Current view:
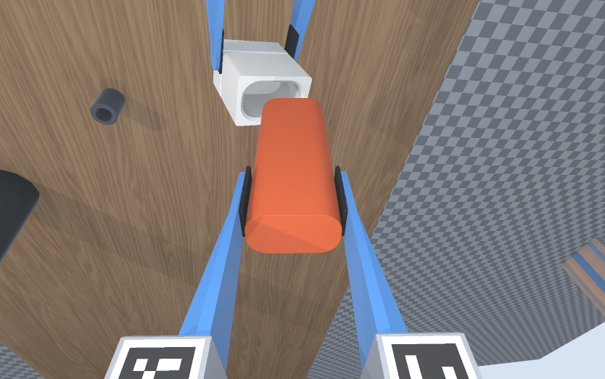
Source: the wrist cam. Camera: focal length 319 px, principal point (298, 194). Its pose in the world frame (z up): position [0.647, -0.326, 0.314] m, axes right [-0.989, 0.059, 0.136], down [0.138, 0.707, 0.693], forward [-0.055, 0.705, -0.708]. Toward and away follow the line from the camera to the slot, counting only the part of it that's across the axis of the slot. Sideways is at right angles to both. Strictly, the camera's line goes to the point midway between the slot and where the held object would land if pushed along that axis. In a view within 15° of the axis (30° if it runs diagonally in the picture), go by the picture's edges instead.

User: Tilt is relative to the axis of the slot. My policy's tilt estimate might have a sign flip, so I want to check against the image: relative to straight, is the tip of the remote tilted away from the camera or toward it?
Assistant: The tip is tilted away from the camera.
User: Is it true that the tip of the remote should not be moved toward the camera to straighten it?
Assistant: No
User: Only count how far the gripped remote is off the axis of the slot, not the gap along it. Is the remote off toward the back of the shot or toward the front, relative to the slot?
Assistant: Toward the back
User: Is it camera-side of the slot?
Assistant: No.
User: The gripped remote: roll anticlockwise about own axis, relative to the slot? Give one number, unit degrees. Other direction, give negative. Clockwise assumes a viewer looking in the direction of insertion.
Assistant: +11
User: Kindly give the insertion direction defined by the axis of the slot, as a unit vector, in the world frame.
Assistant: [0.28, -0.07, -0.96]
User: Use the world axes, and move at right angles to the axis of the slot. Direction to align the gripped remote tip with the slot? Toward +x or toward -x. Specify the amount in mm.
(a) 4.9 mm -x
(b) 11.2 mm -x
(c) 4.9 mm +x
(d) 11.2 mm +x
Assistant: c
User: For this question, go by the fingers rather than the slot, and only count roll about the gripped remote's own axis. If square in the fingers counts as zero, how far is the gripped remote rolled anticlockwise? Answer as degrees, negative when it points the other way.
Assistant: 0
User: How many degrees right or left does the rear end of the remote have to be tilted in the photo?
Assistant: 17° right.
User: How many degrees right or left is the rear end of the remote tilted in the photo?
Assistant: 17° left.
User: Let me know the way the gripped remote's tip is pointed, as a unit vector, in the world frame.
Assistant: [-0.12, 0.06, -0.99]
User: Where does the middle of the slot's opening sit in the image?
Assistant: (273, 101)
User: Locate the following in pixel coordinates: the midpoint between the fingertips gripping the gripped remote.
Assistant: (293, 178)
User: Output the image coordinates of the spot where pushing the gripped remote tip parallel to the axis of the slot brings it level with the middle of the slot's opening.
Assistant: (282, 101)
